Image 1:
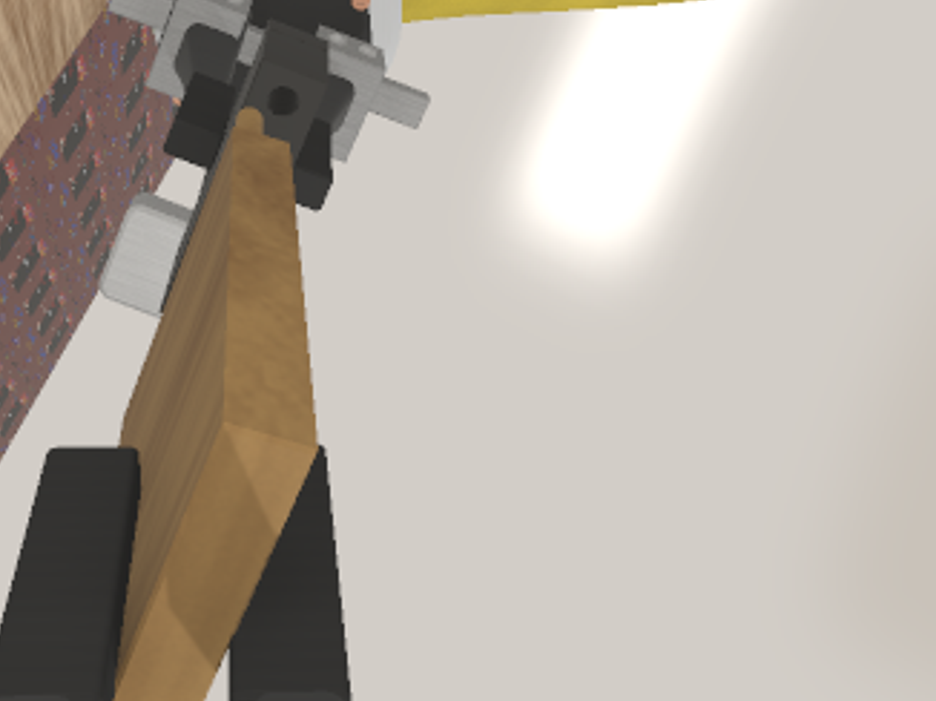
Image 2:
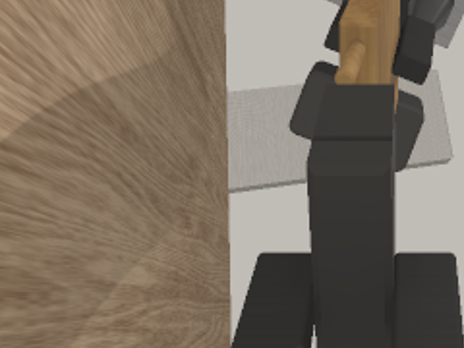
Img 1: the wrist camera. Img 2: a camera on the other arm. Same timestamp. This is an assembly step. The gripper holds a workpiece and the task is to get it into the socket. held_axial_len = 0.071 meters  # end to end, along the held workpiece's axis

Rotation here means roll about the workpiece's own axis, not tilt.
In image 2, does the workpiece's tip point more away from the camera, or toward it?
toward
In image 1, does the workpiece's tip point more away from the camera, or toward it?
away
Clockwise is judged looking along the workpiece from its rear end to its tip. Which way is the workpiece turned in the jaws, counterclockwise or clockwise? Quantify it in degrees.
clockwise, 20.3 deg
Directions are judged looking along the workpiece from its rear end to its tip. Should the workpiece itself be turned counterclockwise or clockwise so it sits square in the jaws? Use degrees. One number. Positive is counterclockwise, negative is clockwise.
20.3
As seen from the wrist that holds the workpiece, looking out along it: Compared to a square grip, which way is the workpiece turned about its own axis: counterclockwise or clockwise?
clockwise
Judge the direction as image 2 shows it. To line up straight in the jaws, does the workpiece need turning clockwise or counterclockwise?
clockwise
